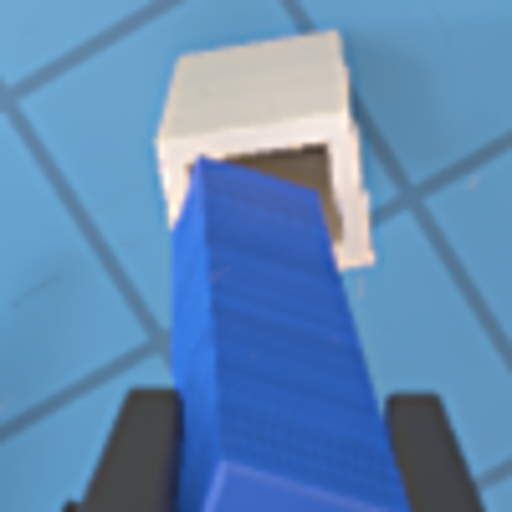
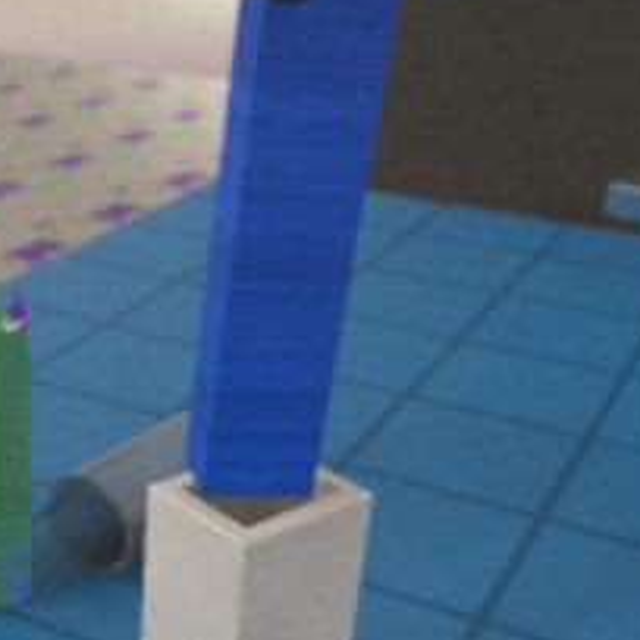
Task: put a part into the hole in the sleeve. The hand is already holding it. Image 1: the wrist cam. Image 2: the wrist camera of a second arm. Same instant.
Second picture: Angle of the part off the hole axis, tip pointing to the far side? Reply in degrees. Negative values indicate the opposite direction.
-3

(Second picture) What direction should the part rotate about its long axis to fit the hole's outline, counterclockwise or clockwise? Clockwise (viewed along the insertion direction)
counterclockwise

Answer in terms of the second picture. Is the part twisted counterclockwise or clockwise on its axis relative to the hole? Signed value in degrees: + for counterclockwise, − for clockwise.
-29

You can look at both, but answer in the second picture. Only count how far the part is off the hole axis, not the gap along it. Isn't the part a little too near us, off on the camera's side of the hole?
Yes

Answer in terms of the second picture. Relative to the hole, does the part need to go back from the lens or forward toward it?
Back from the lens, 2.0 mm.

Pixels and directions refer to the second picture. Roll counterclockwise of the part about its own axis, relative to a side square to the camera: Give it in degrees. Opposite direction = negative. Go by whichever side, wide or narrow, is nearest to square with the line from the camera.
18

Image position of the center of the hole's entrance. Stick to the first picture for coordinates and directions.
(265, 203)

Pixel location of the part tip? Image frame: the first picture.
(243, 211)

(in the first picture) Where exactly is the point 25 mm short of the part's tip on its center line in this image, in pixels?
(253, 280)

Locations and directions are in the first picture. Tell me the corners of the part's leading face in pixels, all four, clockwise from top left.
(201, 157), (310, 192), (284, 265), (176, 231)

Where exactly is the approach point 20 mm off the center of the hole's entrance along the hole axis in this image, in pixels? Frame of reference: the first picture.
(263, 257)

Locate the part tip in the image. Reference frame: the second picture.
(246, 480)

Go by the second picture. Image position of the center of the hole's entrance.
(260, 488)

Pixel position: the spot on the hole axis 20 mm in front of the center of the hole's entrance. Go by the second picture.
(273, 355)

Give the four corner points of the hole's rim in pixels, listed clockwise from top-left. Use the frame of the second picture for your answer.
(182, 487), (272, 454), (338, 489), (246, 526)

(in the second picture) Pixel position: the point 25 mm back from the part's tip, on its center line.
(272, 306)

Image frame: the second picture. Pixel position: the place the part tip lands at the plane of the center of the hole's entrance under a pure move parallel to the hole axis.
(245, 493)

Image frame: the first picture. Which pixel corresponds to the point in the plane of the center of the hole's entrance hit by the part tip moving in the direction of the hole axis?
(243, 206)
